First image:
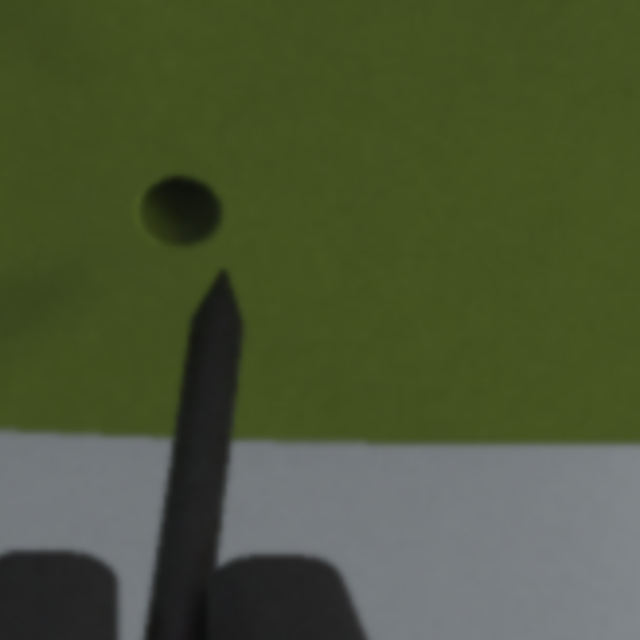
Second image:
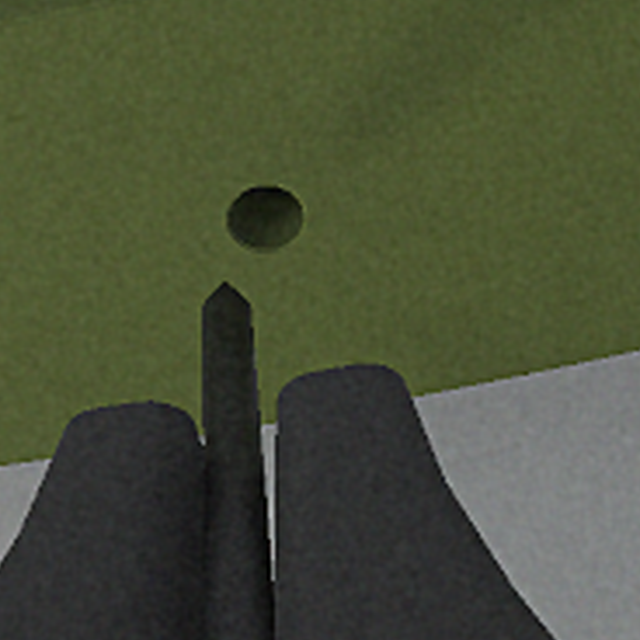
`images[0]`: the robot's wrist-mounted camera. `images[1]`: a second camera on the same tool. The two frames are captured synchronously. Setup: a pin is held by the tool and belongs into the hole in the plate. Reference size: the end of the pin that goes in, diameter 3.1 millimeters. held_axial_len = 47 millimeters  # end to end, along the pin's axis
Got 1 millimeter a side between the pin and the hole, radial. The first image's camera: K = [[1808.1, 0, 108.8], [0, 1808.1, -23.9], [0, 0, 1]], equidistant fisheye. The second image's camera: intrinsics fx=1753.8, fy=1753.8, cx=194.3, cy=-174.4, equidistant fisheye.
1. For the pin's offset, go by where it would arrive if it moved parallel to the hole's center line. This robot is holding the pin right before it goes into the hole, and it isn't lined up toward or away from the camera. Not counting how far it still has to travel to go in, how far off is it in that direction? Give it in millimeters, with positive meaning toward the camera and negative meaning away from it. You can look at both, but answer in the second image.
-1 mm
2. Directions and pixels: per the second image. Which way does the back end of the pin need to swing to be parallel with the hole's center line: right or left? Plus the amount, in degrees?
left, 2 degrees
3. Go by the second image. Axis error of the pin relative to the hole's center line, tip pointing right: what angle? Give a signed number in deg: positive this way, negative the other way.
-2
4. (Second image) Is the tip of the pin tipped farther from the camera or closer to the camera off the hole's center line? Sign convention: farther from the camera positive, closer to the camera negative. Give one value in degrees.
10
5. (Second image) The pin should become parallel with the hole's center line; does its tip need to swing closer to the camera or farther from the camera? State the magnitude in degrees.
closer, 10 degrees
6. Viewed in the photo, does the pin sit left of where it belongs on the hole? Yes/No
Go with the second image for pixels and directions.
Yes
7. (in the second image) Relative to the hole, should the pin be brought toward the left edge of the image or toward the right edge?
It should be brought toward the right edge.
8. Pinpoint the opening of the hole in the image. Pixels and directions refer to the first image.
(179, 213)
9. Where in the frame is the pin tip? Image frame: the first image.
(223, 271)
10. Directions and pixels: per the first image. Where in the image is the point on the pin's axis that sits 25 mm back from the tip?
(179, 610)
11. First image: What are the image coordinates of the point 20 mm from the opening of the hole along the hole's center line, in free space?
(169, 404)
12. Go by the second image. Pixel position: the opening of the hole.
(266, 219)
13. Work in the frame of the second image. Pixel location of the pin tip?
(225, 284)
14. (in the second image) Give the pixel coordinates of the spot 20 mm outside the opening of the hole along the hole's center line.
(268, 396)
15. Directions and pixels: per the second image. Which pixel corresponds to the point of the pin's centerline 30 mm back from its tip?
(236, 518)
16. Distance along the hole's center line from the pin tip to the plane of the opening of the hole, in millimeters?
7 mm
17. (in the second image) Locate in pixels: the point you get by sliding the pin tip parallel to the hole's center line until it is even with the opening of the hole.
(226, 229)
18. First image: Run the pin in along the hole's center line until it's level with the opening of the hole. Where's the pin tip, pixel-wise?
(224, 212)
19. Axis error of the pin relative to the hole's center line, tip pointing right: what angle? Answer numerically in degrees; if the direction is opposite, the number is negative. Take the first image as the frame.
4
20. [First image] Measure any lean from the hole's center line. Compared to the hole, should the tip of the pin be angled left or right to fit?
Left.
